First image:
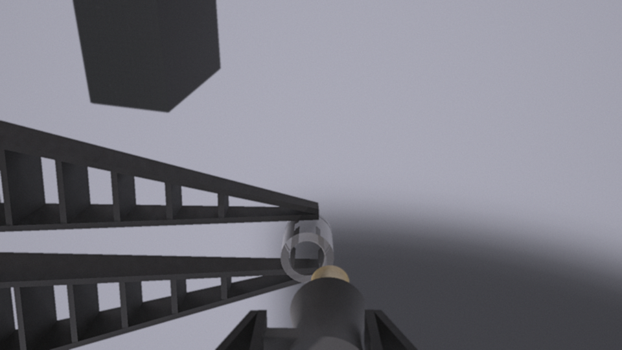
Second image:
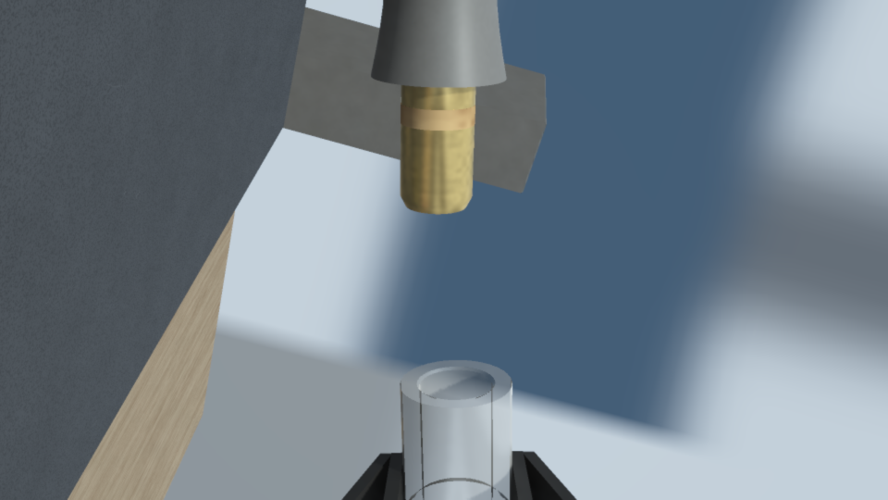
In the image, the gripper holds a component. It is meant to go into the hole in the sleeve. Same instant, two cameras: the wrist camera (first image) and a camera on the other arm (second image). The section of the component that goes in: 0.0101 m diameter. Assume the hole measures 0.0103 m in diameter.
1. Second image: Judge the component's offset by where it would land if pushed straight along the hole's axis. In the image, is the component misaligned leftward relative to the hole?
Yes
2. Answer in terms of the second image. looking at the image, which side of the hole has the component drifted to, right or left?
left
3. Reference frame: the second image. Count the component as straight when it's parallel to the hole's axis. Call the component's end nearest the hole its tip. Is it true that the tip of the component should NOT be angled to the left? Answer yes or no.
yes
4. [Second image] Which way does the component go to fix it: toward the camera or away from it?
Toward the camera, 6 mm.
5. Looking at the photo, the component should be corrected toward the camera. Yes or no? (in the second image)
Yes
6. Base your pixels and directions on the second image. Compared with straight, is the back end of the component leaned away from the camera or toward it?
Toward the camera
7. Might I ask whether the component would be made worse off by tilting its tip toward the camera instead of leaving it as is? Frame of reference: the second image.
No
